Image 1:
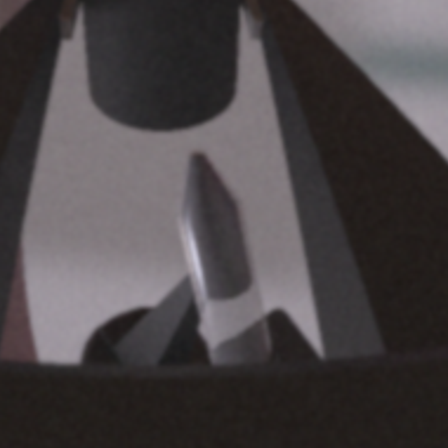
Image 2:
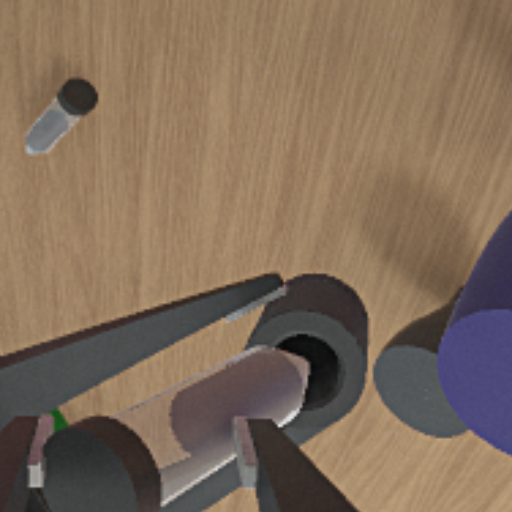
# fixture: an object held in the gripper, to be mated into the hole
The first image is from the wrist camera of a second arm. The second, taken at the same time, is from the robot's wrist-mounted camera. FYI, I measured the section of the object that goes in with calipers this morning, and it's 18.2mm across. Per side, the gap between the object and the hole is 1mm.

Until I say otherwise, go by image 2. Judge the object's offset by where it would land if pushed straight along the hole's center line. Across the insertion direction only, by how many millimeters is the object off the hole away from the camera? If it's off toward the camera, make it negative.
-10.8 mm
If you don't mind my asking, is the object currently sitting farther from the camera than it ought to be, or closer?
closer
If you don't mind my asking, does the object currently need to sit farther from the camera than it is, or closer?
farther
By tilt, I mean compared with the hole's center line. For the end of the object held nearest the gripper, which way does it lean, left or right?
left
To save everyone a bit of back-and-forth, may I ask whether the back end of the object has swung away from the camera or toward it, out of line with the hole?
Away
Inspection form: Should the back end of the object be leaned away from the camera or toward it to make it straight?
The back end should be leaned 4° toward the camera.
